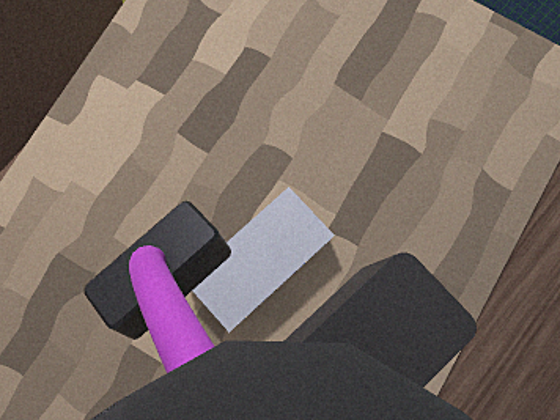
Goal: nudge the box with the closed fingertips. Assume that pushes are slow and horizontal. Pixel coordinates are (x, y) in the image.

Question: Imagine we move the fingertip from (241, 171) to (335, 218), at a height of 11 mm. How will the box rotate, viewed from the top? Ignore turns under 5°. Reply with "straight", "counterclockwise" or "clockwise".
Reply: clockwise

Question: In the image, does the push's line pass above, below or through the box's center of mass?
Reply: Above it

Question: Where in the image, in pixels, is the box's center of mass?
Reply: (259, 259)

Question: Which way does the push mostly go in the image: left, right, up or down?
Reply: right
